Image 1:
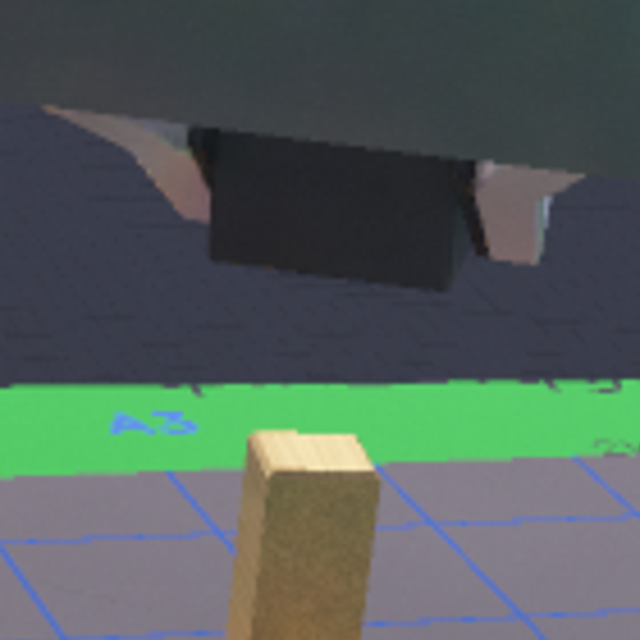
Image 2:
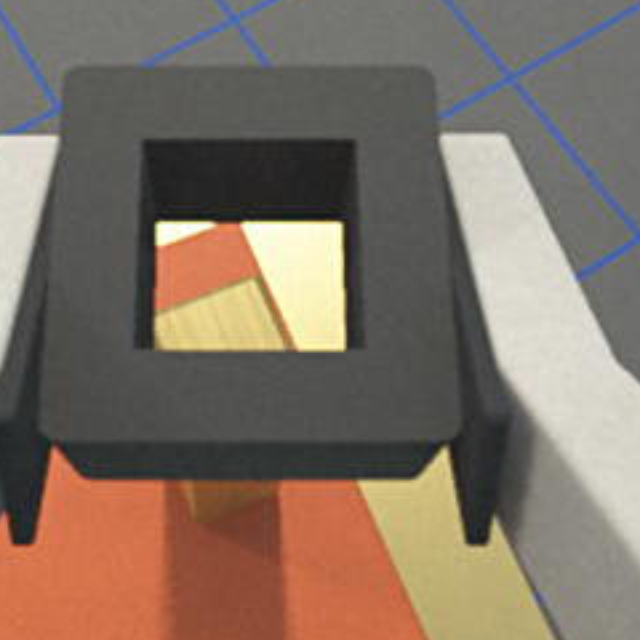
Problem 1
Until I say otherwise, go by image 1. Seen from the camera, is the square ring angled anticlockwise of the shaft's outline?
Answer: No
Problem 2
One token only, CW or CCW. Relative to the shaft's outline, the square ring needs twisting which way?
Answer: CCW
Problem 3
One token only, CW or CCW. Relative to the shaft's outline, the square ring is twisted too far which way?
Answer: CW
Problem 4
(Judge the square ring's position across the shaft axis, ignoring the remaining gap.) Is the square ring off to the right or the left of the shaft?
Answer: It's off to the right.
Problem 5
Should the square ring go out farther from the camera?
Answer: Yes
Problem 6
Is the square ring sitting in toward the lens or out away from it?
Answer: in
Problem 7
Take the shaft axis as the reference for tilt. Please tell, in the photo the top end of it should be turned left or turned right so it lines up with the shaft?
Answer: right
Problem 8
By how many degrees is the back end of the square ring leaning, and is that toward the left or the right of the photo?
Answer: 2°, toward the left.
